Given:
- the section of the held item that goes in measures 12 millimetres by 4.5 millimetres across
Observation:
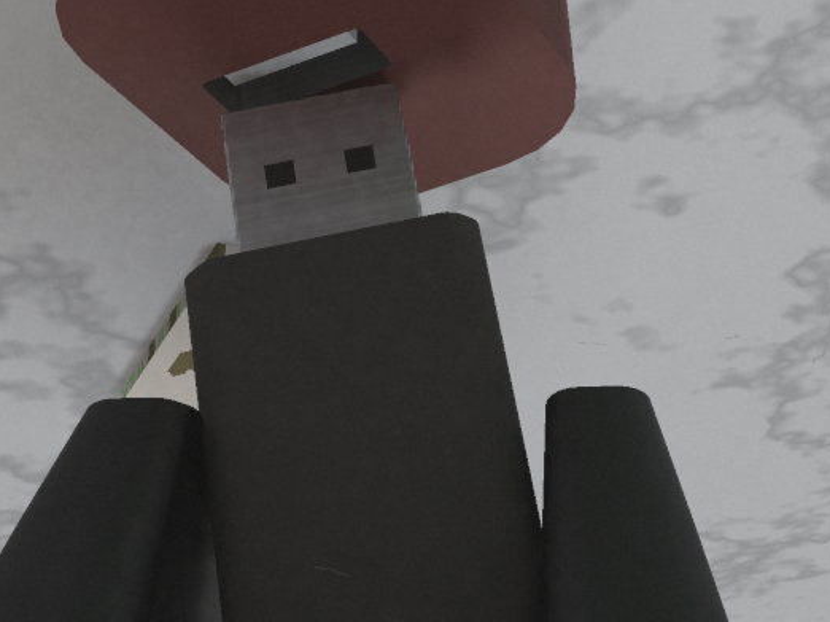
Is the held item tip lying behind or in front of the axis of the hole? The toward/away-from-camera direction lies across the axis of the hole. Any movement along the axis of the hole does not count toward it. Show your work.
Tip at [313, 112], hole at [297, 75]
Gap along the axis ≈ 1.9 mm
Pushed straight in, it lands at [313, 89]
Its miss has a component of 14.9 px away from the viewer
Scale that way ≈ 8.71 px/mm
Offset = 14.9 / 8.71 = 1.7 mm
Answer: Behind

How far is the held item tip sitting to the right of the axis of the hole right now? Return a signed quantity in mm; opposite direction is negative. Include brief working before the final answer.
Tip at [313, 112], hole at [297, 75]
Gap along the axis ≈ 1.9 mm
Pushed straight in, it lands at [313, 89]
Its miss has a component of 16.0 px to the right
Scale that way ≈ 14.77 px/mm
Offset = 16.0 / 14.77 = 1.1 mm
Answer: 1.1

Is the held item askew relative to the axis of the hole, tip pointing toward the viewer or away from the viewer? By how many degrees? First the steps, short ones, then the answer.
If it were straight, the held item would be seen about 54° from end-on
It's seen about 58° from end-on
Its tail end leans 58 - 54 = 4° away from the viewer, so its tip points toward the viewer
Answer: Toward, 4 degrees

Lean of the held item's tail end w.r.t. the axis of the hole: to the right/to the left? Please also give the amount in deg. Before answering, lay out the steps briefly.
Tip at [313, 112]
30 mm back along its center line: [379, 527]
If it were straight, that would be at [313, 520]
The difference has a component of 67.0 px to the right
At about 17.0 px/mm, that's 67.0 / 17.0 = 3.9 mm
Its tail end leans asin(3.9 / 30) = 7° that way, so its tip points to the left
Answer: Right, 7 degrees

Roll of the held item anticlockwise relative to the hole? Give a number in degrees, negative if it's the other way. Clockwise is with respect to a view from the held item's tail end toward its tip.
-23

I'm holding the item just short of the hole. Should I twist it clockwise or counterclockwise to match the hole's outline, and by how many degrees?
Counterclockwise, 23 degrees.
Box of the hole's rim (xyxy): [199, 27, 393, 120]
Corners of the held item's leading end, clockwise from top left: [219, 111], [396, 78], [402, 112], [230, 144]
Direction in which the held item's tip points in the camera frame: [-0.25, -0.82, 0.51]
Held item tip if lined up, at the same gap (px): [297, 97]
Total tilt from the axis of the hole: 9 degrees
